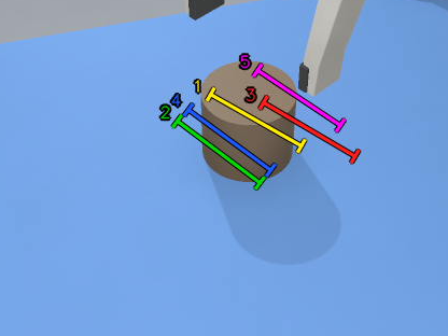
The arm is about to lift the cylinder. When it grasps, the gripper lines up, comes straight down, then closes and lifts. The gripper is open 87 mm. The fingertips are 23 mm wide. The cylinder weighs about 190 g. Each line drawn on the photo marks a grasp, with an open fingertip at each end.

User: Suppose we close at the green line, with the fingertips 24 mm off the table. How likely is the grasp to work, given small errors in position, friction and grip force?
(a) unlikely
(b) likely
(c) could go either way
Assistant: a
